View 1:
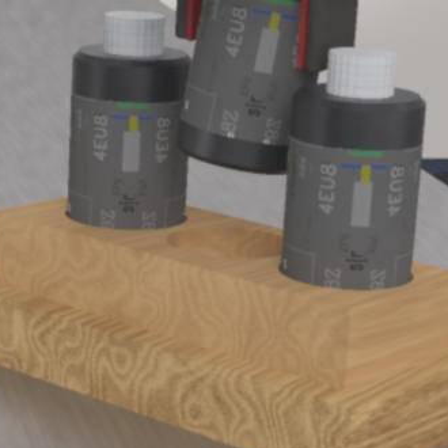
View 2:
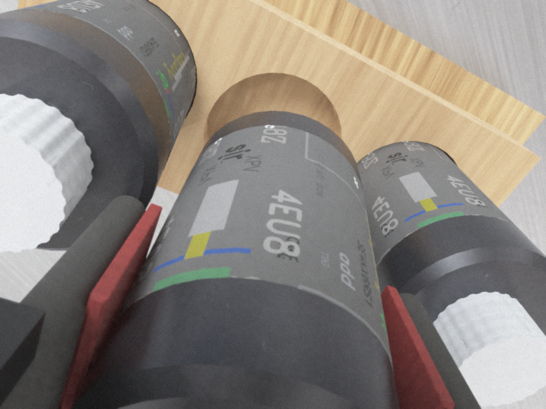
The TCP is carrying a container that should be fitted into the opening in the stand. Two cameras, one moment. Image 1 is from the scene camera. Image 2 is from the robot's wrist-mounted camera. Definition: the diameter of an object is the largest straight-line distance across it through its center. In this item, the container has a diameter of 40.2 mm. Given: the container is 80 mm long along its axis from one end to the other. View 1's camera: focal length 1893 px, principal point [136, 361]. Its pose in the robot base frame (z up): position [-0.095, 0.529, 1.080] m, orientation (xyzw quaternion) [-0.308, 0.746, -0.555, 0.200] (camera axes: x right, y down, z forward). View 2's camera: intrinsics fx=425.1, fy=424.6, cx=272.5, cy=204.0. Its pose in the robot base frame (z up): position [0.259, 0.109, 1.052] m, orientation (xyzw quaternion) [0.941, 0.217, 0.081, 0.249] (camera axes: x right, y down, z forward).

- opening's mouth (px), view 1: [230, 242]
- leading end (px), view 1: [236, 160]
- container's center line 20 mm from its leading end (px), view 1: [248, 99]
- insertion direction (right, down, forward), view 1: [-0.04, 0.95, 0.30]
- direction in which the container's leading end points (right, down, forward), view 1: [-0.18, 0.94, 0.28]
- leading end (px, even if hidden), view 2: [277, 185]
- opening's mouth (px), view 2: [273, 142]
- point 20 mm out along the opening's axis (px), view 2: [276, 171]
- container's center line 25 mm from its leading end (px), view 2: [267, 250]
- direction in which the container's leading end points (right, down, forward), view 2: [0.09, -0.55, 0.83]
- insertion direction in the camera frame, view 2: [-0.05, -0.50, 0.86]
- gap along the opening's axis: 27.0 mm
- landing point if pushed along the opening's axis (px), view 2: [272, 143]
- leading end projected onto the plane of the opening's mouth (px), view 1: [231, 242]

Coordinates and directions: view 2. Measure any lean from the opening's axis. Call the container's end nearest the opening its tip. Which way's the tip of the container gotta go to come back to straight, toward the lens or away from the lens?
Away

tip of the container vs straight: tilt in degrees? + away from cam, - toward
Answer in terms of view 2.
-2°

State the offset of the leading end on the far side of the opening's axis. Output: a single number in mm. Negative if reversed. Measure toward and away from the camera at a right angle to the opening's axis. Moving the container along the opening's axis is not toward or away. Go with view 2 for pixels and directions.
+0.3

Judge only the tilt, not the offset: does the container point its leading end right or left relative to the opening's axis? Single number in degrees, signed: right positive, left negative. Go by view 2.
+8

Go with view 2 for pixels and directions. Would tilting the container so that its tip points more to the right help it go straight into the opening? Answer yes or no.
no

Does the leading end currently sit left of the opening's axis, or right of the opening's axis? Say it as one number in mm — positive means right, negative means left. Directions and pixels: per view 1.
+0.3
